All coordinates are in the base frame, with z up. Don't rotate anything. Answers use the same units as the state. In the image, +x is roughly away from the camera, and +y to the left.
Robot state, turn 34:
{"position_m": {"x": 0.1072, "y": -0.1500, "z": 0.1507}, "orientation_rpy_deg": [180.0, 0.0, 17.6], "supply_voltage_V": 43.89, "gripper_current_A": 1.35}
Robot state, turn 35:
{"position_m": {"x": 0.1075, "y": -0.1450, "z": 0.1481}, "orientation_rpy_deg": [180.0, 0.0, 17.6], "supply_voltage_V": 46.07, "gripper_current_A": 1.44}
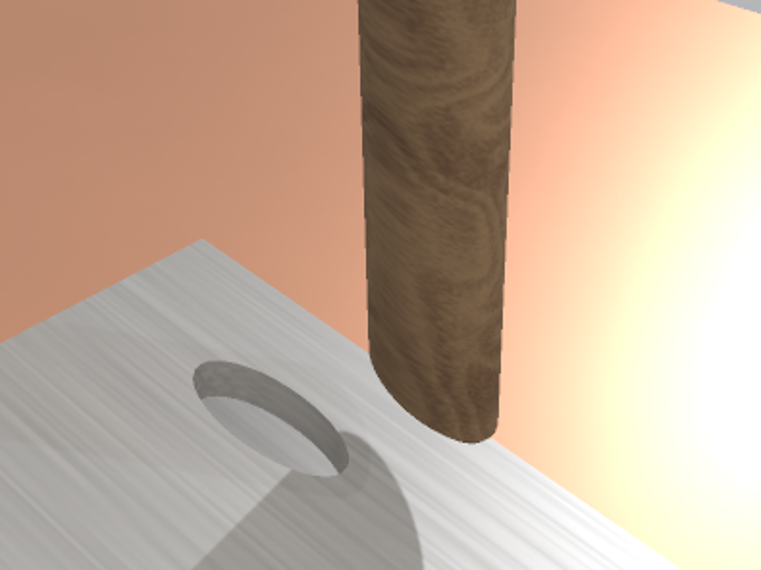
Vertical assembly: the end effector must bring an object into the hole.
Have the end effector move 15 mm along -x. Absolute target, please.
{"x": 0.0925, "y": -0.1450, "z": 0.1481}
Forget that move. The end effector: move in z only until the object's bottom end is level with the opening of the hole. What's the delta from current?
{"x": 0.0000, "y": 0.0000, "z": -0.0111}
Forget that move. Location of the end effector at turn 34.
{"x": 0.1072, "y": -0.1500, "z": 0.1507}
